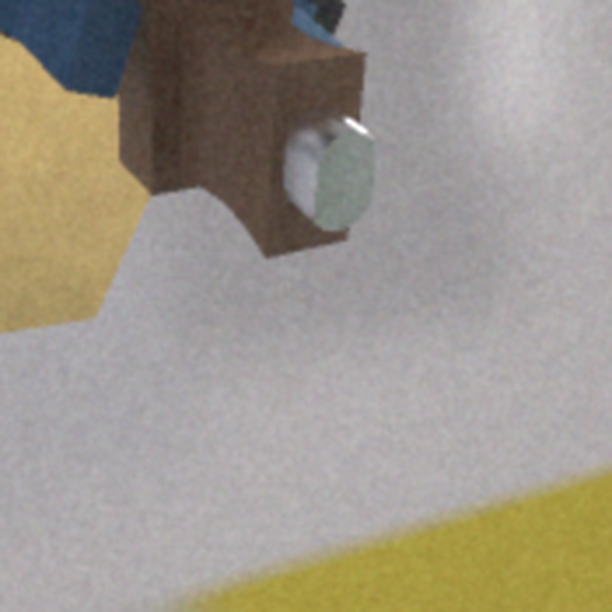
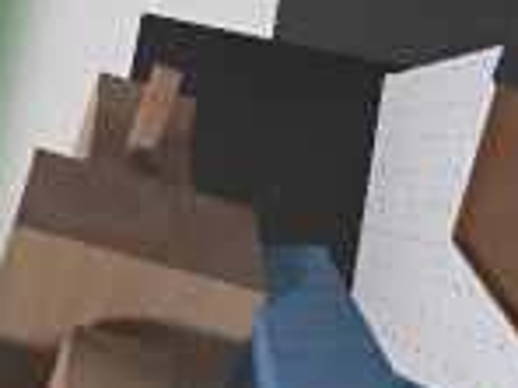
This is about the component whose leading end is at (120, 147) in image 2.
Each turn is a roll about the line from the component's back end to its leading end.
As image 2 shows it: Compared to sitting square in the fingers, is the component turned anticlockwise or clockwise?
clockwise
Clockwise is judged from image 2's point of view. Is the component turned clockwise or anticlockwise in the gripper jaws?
clockwise
